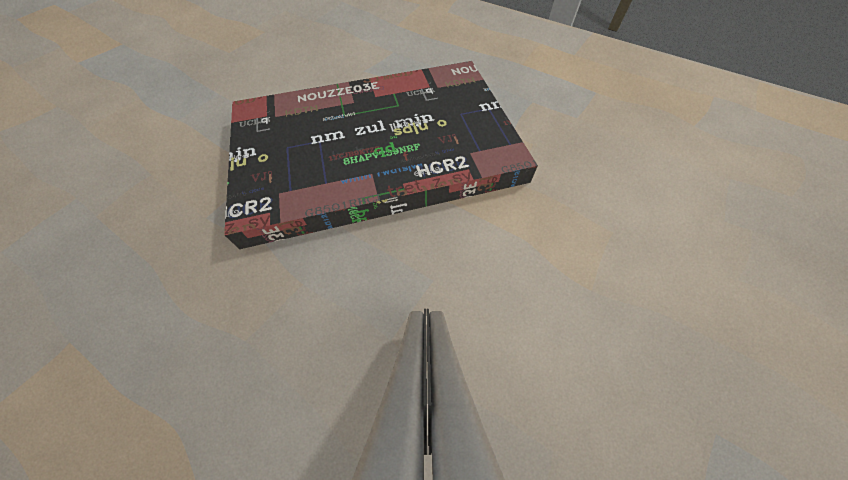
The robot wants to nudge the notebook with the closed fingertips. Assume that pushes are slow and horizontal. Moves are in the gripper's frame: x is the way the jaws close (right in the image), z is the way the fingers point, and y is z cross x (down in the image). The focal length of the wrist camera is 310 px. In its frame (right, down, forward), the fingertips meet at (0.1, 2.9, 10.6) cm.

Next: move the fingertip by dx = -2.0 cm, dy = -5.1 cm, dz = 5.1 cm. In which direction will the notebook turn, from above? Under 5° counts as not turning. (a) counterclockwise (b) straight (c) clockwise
b
